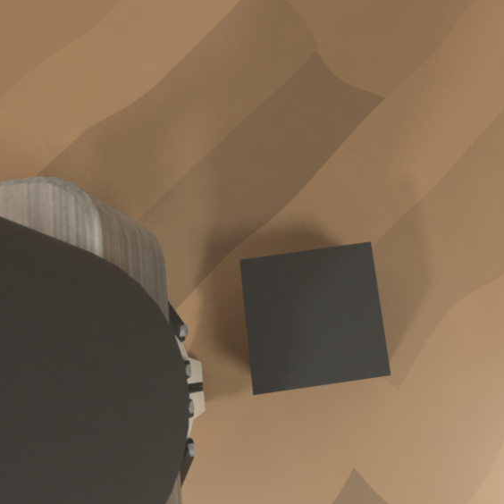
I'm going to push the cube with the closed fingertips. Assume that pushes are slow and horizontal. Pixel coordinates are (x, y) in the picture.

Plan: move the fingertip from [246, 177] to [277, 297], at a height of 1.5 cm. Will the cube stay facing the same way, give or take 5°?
No.
